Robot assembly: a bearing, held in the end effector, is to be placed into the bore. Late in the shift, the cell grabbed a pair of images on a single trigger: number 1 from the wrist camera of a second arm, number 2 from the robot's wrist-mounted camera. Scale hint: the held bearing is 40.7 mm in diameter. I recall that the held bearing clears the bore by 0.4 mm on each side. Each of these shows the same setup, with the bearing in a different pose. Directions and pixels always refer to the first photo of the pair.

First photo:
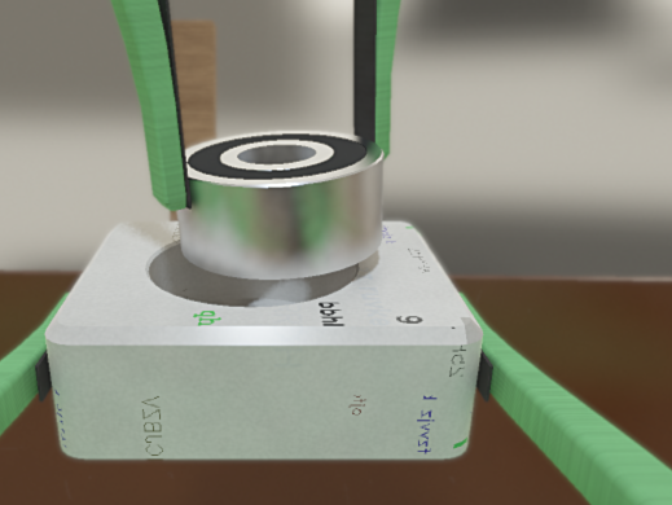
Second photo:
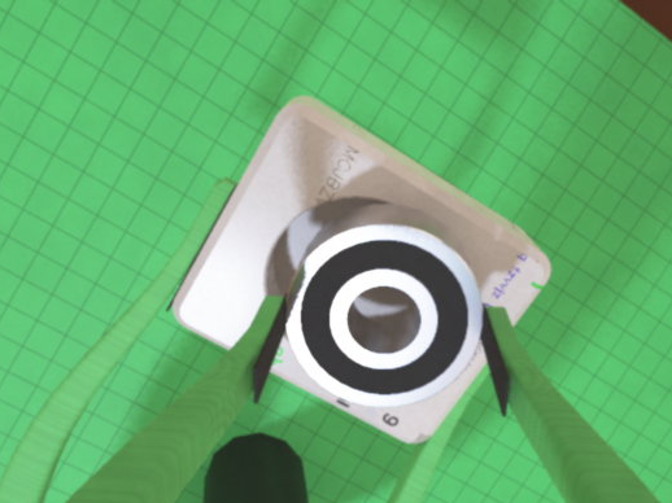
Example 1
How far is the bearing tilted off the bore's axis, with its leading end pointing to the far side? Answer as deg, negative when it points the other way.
1.9
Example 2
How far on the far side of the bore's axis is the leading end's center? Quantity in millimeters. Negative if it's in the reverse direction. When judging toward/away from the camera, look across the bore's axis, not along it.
3.7
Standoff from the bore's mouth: 4.0 mm

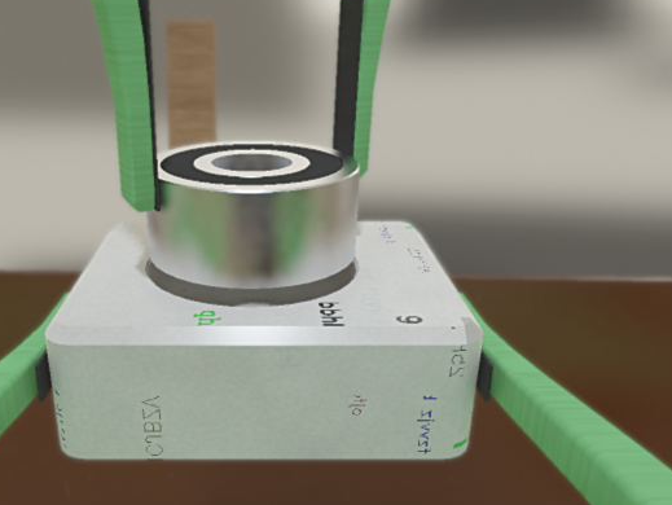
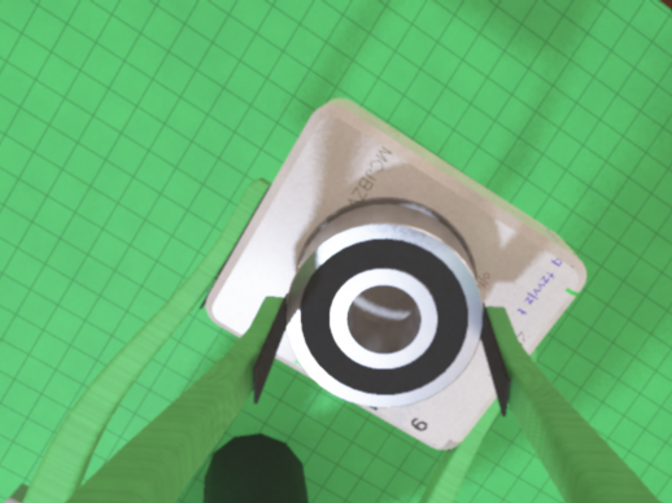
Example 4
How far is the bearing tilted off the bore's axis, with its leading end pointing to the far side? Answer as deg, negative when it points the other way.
0.0
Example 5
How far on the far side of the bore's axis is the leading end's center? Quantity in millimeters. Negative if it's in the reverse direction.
0.0
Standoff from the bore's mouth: 3.1 mm
